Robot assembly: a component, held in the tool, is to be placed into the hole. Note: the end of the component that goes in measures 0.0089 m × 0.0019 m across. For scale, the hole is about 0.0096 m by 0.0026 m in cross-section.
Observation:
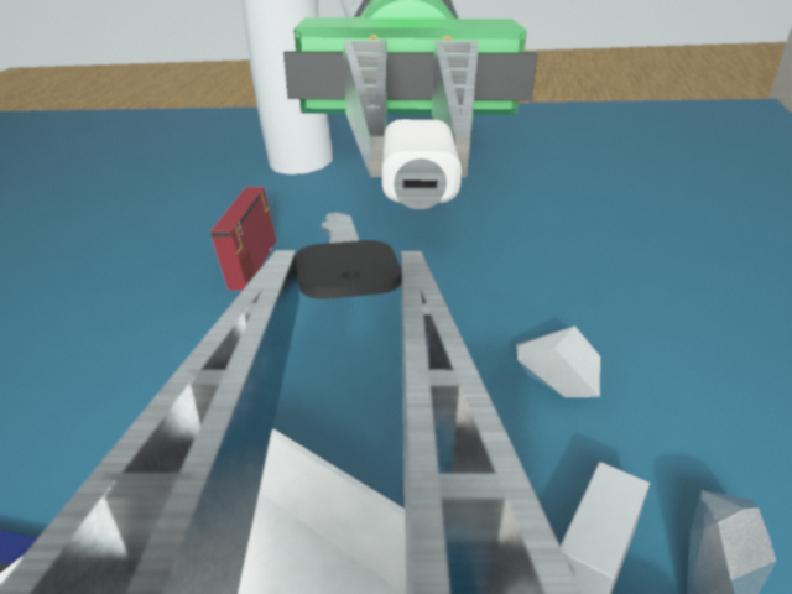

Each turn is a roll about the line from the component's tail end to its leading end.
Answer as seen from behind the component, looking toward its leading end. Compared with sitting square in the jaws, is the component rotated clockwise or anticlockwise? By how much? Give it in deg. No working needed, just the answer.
0 degrees
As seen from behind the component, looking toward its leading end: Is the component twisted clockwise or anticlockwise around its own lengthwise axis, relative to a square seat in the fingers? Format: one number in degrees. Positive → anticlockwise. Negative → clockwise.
0
